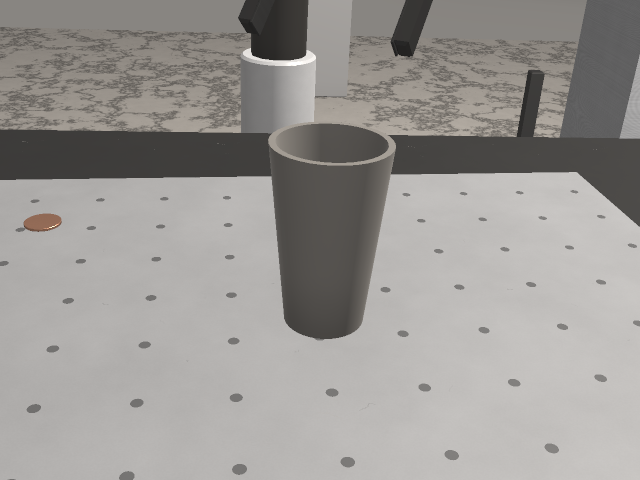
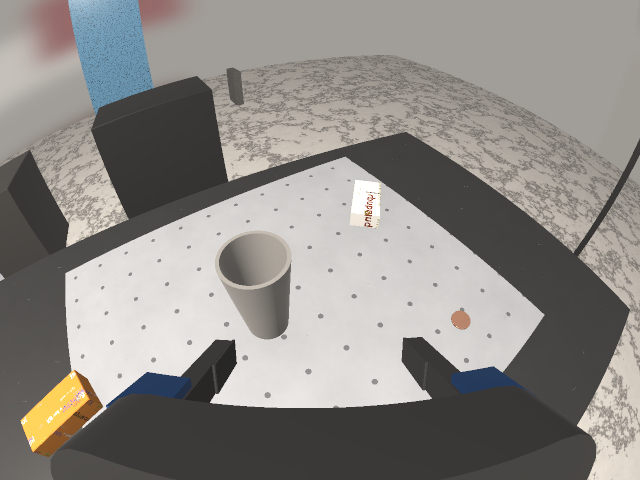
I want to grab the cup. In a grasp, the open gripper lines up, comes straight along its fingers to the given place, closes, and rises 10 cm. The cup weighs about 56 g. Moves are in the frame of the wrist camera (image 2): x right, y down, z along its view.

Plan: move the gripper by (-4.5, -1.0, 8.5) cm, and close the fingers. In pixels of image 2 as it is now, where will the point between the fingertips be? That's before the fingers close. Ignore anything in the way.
(264, 303)

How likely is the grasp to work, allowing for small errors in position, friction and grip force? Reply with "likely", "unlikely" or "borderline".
unlikely
